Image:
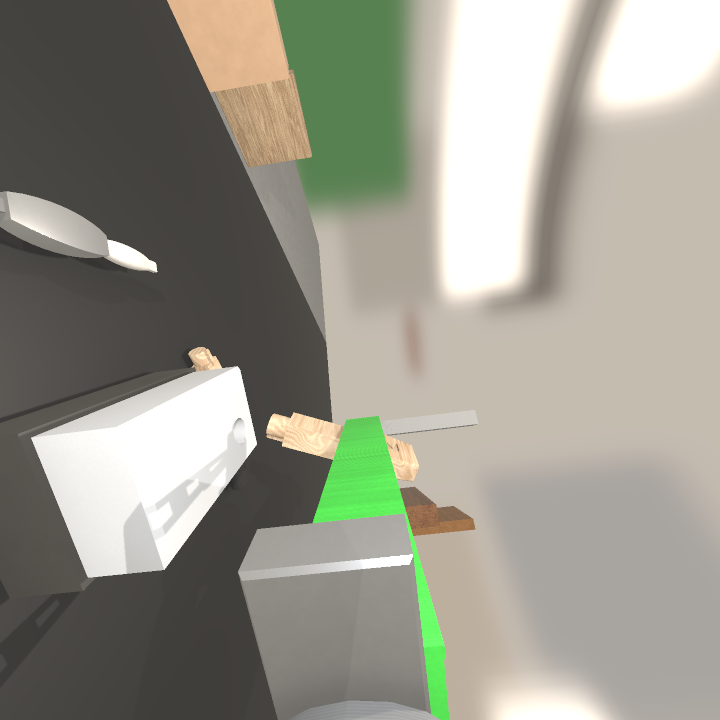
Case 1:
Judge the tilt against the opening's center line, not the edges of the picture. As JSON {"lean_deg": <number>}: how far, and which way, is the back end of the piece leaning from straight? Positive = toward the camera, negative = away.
{"lean_deg": -11}
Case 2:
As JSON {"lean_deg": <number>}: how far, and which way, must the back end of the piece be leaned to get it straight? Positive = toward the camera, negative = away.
{"lean_deg": 11}
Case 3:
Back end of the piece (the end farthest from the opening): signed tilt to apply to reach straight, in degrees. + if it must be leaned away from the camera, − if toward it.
-11°
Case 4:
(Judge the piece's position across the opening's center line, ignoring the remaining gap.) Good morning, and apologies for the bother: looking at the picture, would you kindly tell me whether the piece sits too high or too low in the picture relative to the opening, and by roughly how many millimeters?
Too high, by 1.4 mm
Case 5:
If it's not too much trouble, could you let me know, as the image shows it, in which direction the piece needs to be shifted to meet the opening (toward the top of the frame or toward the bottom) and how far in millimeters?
Toward the bottom of the frame, 1.4 mm
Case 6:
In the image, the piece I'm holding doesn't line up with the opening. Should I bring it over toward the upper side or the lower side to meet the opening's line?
lower
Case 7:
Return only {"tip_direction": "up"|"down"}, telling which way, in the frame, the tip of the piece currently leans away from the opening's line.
{"tip_direction": "up"}
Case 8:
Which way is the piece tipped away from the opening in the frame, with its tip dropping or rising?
rising
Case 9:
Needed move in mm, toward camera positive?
1.7 mm
